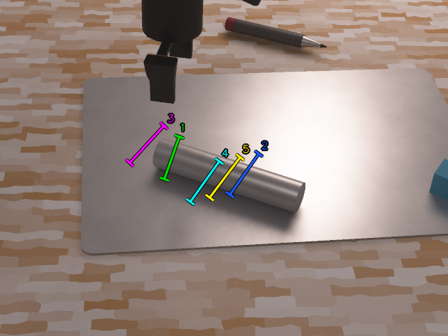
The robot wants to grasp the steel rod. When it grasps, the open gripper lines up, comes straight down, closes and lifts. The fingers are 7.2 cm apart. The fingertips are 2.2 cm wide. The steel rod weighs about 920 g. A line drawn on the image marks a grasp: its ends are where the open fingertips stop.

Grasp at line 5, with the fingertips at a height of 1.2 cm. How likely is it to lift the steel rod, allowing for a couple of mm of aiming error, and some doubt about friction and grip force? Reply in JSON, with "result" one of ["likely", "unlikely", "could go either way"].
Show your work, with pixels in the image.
Open fingertips: (209, 197) and (240, 157)
Way in: clear.
The fingers overlap it by 1.9 cm from their tips.
Width at the pads: 3.1 cm
Once gripped, the pads press on it head-on.
Weight: about 920 g
Center of mass: (228, 174), 0.2 cm horizontally from the middle of where it's gripped
The pads can hold that.
Answer: {"result": "likely"}
